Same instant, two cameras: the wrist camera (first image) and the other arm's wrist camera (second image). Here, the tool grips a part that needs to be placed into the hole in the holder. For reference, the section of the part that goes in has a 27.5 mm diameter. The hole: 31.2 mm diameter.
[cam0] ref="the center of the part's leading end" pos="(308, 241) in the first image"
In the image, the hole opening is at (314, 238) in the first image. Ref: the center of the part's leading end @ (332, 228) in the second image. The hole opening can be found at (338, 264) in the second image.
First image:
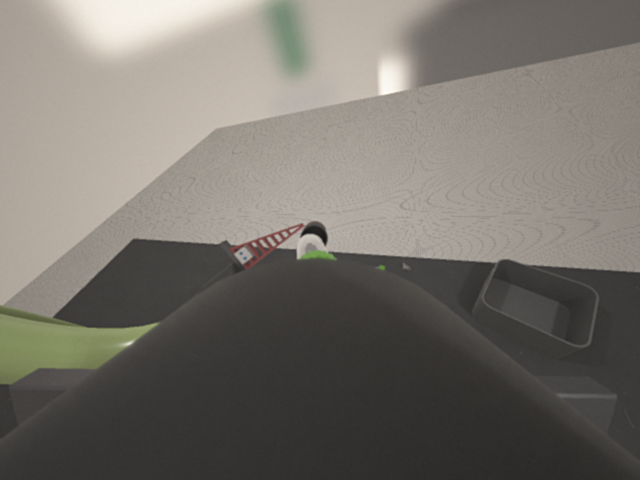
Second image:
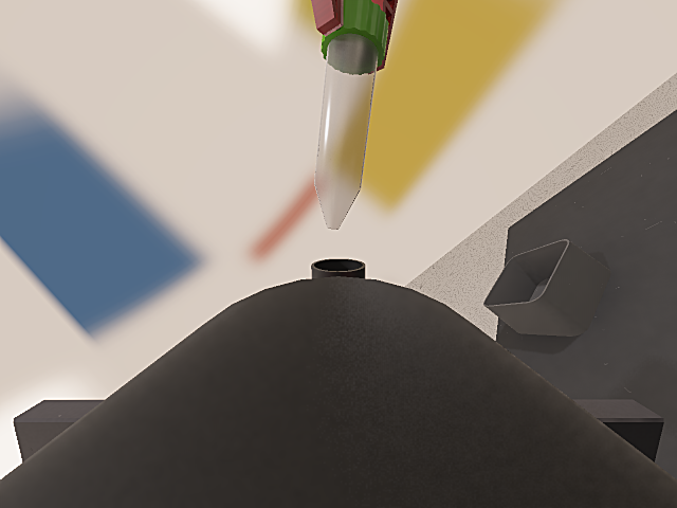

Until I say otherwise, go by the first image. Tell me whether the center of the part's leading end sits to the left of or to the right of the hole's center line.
left

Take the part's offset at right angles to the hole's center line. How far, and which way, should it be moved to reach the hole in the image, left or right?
5.4 mm right

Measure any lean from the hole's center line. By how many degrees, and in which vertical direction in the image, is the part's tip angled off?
4.0° up

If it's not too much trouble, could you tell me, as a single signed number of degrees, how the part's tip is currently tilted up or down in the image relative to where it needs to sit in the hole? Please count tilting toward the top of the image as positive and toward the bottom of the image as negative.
+4.0°

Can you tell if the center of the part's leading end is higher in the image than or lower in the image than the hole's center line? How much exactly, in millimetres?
higher, 0.2 mm
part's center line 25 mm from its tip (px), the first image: (310, 247)
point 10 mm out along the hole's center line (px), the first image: (313, 239)
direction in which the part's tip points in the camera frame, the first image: [-0.11, -0.23, 0.97]
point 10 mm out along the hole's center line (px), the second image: (338, 249)
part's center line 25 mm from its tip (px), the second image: (337, 186)
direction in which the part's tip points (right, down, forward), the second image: [-0.12, 0.98, 0.15]
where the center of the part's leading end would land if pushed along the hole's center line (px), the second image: (332, 266)
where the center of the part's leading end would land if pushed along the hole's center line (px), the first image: (309, 238)

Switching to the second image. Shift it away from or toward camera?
Away

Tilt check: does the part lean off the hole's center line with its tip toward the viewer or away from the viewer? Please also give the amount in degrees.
toward, 2.6 deg

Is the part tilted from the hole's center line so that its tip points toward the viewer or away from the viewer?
toward
